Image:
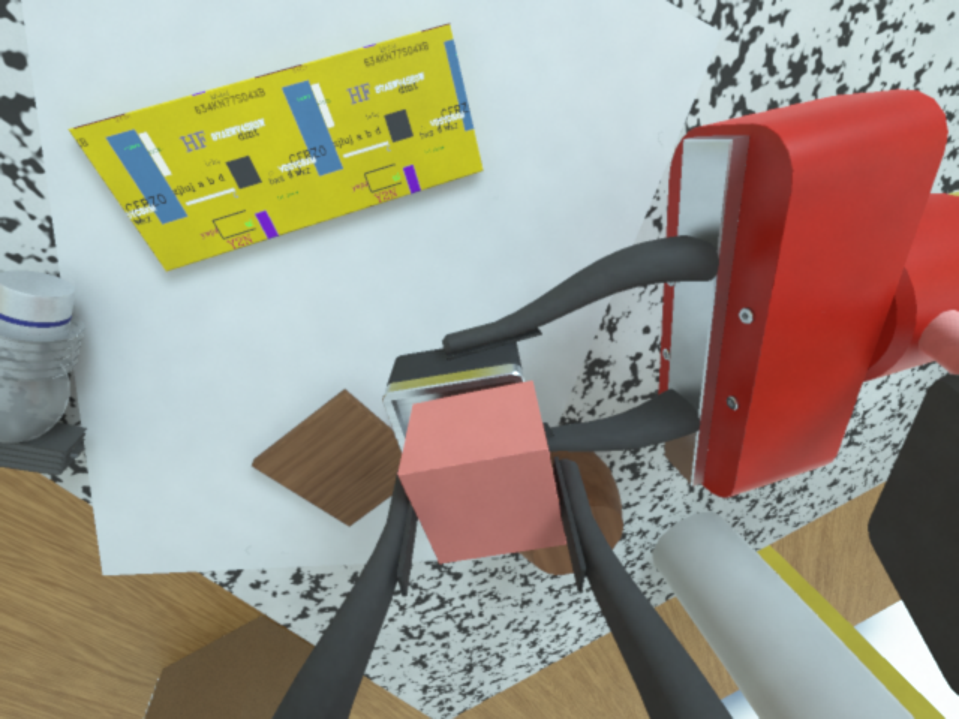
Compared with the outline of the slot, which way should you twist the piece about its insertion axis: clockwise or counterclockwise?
Twist it clockwise.
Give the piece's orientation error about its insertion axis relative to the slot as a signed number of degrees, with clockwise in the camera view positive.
-3°
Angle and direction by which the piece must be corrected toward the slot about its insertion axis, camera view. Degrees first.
3° clockwise
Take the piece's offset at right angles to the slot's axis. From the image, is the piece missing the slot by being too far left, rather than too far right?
No
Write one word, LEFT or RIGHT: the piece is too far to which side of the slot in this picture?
RIGHT
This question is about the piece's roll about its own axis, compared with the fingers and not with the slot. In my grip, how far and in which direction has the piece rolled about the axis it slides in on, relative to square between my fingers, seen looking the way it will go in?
11° counterclockwise
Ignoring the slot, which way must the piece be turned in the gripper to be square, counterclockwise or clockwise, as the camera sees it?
It must be turned clockwise in the gripper.
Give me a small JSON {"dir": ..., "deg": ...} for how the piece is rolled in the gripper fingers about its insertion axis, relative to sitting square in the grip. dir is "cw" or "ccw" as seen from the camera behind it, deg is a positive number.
{"dir": "ccw", "deg": 11}
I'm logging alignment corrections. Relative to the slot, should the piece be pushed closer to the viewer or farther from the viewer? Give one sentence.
It should be pushed farther from the viewer.
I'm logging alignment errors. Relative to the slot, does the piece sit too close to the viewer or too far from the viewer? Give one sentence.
It sits too close to the viewer.
